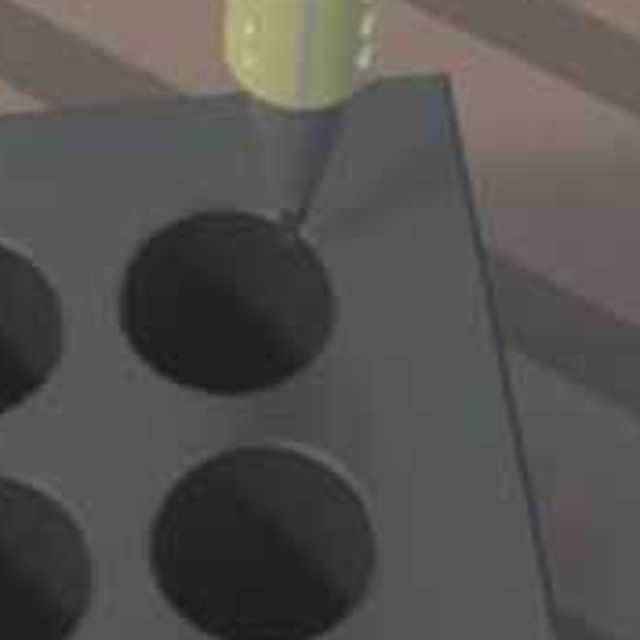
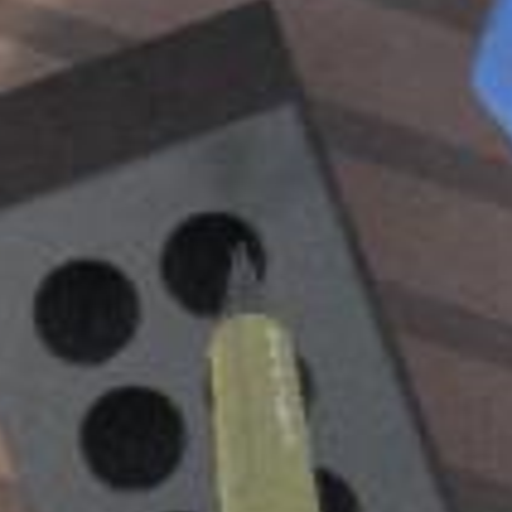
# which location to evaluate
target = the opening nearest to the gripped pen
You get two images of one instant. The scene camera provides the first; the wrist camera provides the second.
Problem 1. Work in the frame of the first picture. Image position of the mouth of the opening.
[228, 297]

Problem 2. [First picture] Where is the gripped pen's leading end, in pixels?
[290, 239]

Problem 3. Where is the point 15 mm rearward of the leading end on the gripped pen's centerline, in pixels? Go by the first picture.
[297, 117]

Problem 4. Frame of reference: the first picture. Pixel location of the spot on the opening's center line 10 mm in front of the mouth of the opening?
[231, 219]

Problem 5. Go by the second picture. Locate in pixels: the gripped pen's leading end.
[239, 246]

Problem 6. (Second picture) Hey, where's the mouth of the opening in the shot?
[214, 266]

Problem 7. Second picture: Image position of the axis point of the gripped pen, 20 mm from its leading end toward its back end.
[250, 336]

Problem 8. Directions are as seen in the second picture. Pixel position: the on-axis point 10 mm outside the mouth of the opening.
[217, 309]

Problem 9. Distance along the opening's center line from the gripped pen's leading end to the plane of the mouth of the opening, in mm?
2 mm

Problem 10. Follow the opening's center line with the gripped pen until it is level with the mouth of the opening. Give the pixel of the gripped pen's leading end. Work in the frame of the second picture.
[238, 236]

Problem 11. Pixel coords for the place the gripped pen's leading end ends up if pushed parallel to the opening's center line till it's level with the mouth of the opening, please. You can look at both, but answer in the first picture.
[288, 257]

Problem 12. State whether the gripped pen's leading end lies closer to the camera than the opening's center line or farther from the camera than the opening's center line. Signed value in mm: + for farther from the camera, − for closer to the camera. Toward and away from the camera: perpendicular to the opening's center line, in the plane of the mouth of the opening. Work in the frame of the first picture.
+4
